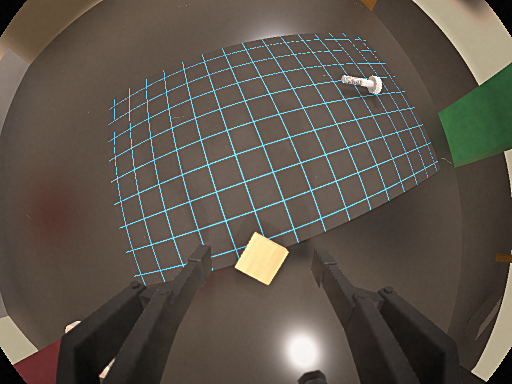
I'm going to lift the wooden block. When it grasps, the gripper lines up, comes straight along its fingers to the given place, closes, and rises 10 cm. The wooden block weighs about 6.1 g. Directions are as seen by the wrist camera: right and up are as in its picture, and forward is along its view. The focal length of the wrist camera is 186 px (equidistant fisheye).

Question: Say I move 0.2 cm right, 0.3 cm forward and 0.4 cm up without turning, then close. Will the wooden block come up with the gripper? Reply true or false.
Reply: false

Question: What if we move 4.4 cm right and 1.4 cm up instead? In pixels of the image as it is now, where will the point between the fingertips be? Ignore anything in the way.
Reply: (326, 237)

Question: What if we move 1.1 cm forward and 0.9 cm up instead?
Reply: (261, 242)
